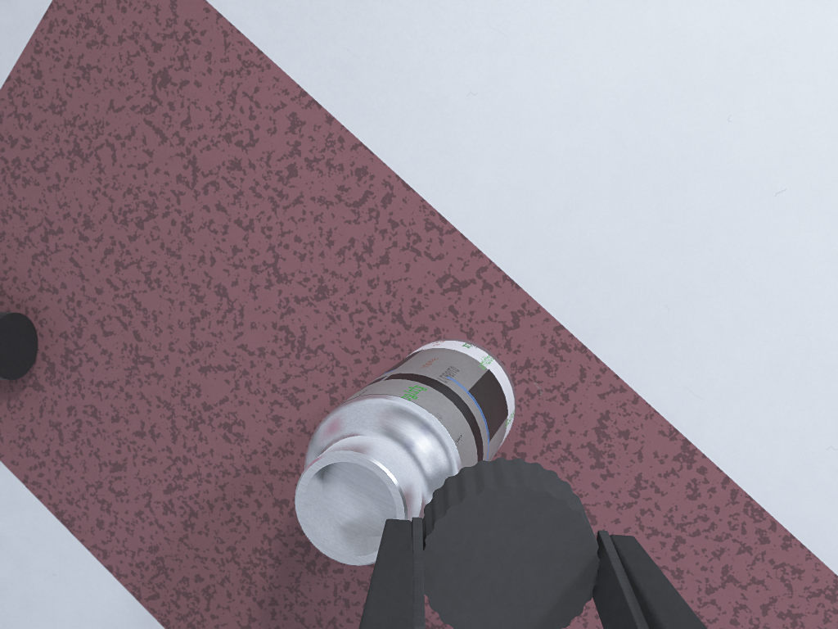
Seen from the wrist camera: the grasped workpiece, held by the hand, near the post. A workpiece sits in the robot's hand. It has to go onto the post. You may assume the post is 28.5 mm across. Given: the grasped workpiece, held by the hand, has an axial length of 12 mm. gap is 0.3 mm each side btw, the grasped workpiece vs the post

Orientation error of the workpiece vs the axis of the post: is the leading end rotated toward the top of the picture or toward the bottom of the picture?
up
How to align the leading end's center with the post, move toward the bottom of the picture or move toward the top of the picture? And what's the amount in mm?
5 mm down
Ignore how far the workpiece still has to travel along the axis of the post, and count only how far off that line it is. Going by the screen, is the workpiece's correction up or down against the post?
The correction is down on the screen.
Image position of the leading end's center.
[503, 535]
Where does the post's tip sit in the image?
[349, 509]
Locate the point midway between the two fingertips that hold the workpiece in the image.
[506, 552]
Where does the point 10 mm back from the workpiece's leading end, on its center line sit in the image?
[508, 561]
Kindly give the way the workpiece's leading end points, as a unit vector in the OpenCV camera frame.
[-0.01, -0.27, 0.96]
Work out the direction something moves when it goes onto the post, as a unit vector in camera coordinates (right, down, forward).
[0.29, -0.17, 0.94]
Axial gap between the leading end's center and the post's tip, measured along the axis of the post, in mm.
15 mm
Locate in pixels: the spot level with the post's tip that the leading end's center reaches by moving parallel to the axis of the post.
[516, 508]
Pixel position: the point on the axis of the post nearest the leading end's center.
[325, 534]
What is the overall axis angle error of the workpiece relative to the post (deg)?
18.2
